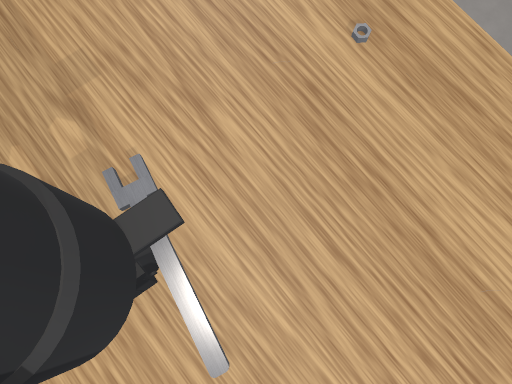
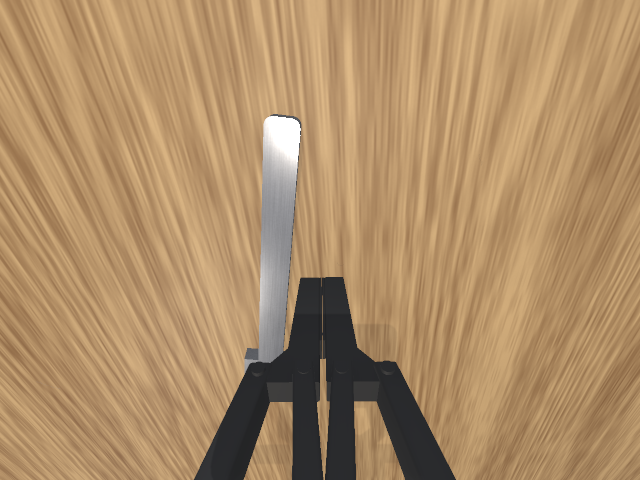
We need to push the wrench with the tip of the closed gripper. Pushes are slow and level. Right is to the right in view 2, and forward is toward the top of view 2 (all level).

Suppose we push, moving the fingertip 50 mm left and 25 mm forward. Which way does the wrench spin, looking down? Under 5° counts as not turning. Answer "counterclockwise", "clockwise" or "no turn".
counterclockwise

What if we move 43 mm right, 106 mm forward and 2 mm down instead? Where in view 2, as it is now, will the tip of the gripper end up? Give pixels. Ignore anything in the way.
[452, 27]

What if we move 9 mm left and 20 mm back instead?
[305, 316]

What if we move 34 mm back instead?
[321, 333]
